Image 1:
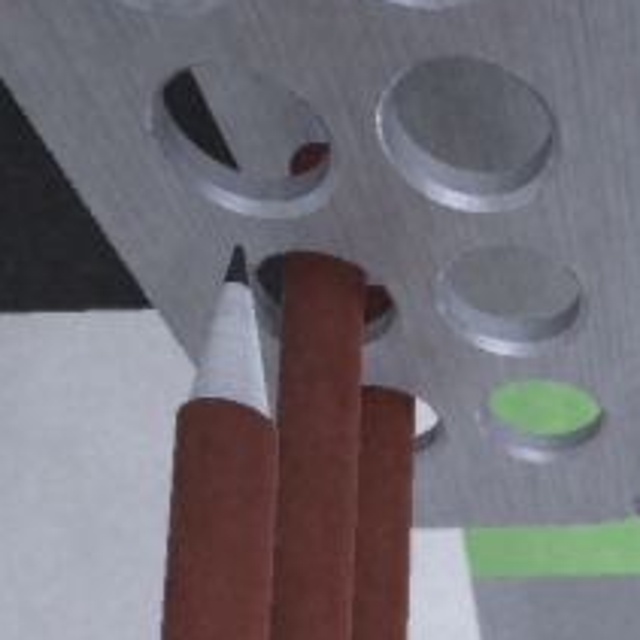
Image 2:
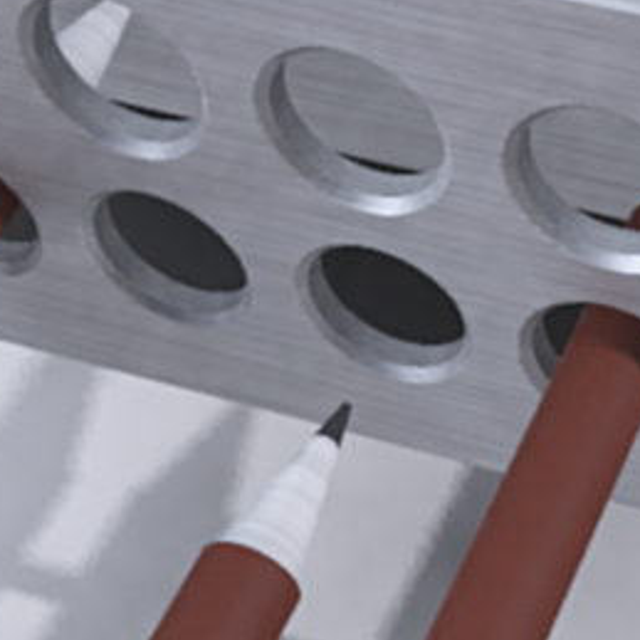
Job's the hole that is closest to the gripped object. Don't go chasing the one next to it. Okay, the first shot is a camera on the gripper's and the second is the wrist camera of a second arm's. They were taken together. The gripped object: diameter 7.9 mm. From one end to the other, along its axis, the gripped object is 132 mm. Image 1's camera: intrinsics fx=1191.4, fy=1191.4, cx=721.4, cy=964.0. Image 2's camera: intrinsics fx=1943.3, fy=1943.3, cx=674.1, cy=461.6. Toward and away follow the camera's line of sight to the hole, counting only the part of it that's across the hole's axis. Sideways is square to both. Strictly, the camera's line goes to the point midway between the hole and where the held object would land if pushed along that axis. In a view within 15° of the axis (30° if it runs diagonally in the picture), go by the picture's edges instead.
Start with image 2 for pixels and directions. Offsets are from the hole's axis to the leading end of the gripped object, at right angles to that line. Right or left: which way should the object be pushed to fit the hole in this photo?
It should be pushed to the left.

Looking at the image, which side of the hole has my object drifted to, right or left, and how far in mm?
Right, 1.1 mm

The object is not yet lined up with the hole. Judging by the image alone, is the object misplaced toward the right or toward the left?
Toward the right
